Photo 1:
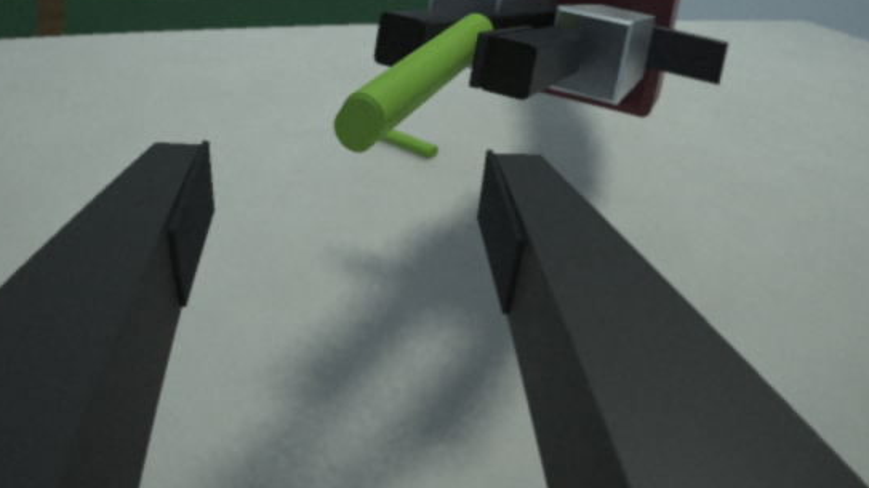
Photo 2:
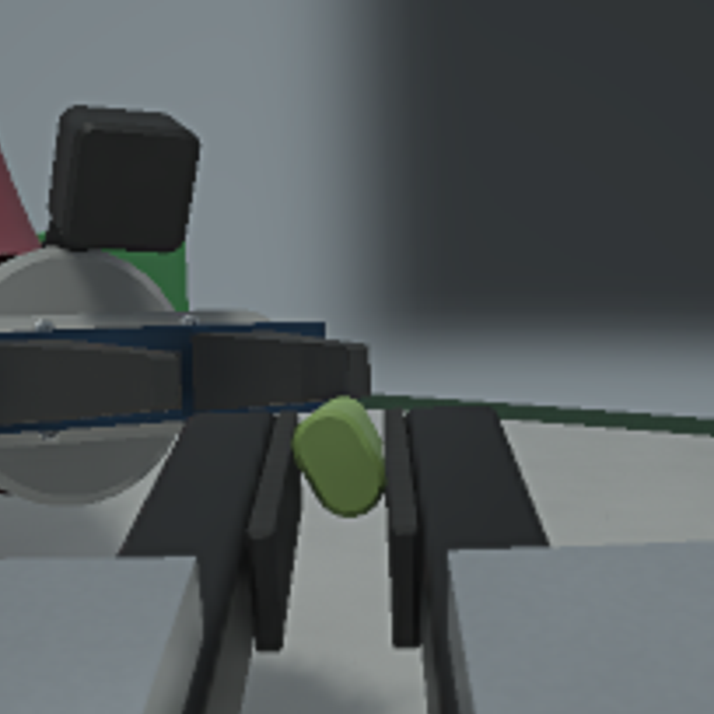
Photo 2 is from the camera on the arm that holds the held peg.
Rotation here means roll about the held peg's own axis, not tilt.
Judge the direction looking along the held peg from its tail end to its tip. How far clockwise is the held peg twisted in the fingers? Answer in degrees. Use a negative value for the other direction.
-28
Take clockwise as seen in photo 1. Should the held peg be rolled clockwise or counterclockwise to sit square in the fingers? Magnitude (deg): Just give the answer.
28° counterclockwise
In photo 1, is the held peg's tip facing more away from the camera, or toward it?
toward
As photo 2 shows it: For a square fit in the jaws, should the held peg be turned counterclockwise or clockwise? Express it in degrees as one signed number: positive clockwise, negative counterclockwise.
+28
